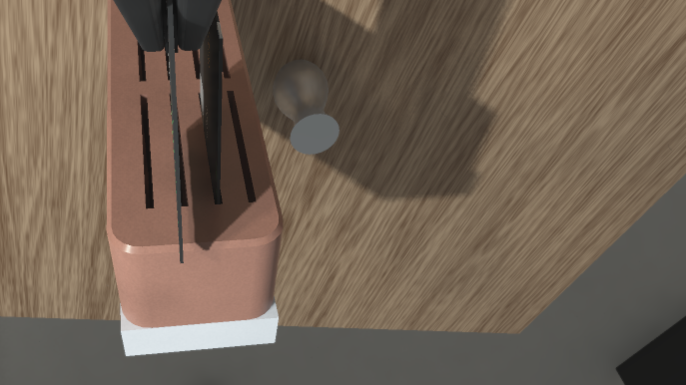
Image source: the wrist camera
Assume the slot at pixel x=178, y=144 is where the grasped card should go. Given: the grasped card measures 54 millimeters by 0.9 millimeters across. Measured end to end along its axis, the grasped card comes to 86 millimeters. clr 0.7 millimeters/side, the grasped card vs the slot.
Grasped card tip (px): (177, 192)
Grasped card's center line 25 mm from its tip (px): (174, 121)
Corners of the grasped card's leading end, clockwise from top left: (172, 136), (175, 136), (183, 259), (179, 260)
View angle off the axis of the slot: 51°
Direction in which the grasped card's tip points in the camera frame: [-0.05, 0.61, 0.79]
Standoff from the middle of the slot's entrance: 3 mm
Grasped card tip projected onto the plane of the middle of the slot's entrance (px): (177, 199)
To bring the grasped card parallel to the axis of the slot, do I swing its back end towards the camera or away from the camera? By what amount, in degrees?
0°
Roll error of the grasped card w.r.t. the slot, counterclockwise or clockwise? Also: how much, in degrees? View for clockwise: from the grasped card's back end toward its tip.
Clockwise, 1°
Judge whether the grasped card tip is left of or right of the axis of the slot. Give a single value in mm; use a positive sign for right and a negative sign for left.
-1
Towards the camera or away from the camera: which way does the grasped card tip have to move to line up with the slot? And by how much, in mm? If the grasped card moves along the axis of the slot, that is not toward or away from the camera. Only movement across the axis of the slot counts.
Away, 25 mm
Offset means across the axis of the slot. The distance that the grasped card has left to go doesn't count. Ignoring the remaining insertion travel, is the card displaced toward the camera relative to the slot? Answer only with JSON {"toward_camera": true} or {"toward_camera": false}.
{"toward_camera": true}
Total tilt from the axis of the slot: 0°
